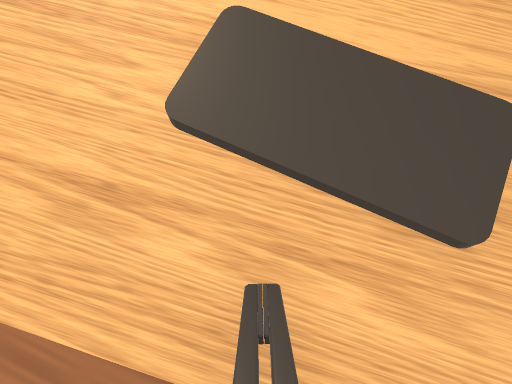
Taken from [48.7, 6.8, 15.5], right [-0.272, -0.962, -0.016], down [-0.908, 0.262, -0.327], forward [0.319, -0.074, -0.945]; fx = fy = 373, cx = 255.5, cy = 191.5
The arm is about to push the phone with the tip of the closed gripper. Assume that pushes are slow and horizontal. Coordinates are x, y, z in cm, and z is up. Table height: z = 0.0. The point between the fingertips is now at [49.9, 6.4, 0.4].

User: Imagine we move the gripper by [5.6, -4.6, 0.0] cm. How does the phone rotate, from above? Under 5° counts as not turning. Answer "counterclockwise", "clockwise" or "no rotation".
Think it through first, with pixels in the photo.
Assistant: The push goes from [262, 287] to [327, 135].
In the photo, it goes mostly up.
The center of mass is at [338, 115].
The push's line passes through the center of mass.
Pushing up, through the center of mass, slides it with almost no turn.
Answer: no rotation
